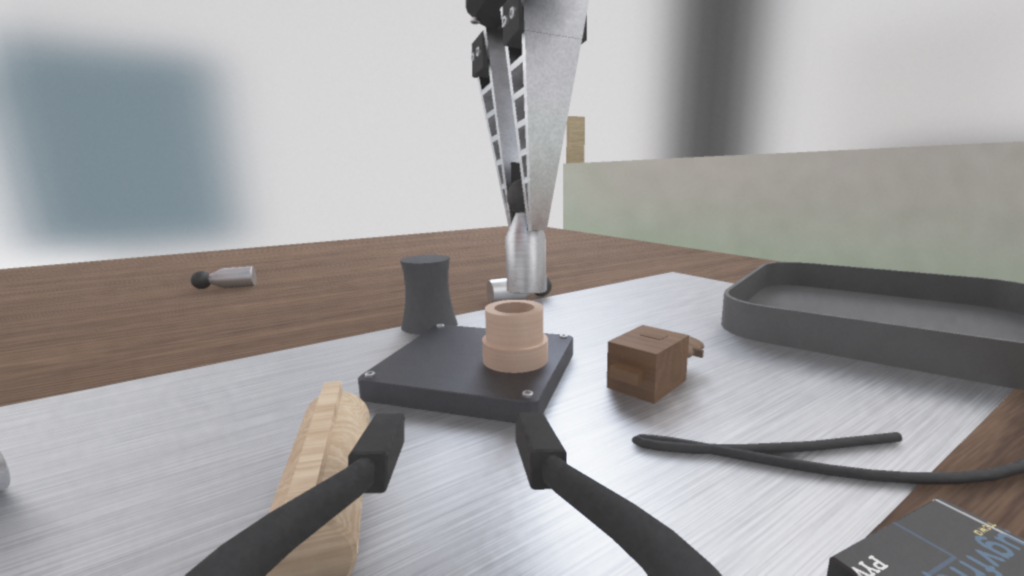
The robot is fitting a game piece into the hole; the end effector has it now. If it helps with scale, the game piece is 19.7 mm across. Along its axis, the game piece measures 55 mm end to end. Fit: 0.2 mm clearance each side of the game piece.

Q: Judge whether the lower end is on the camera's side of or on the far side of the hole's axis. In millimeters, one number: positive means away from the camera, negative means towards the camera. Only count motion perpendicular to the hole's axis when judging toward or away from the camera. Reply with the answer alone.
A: +1

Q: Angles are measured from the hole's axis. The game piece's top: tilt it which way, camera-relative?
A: Toward the camera.

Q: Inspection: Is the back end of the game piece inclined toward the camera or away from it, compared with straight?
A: The back end is inclined 7° away from the camera.

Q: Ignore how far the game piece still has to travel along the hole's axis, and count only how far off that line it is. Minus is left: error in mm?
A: 6 mm

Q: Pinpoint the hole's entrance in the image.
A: (514, 307)

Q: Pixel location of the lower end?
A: (526, 291)

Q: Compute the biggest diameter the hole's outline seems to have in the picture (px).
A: 40

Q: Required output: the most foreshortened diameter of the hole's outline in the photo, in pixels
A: 11

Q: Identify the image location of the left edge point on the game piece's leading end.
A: (507, 291)

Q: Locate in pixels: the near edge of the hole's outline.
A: (514, 313)

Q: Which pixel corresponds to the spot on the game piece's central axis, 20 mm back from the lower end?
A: (525, 250)

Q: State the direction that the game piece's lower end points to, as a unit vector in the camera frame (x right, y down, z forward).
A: [0.02, 0.99, 0.11]

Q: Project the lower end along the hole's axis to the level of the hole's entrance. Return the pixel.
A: (526, 306)

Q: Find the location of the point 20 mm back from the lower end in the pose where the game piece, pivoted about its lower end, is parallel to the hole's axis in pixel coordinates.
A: (525, 251)
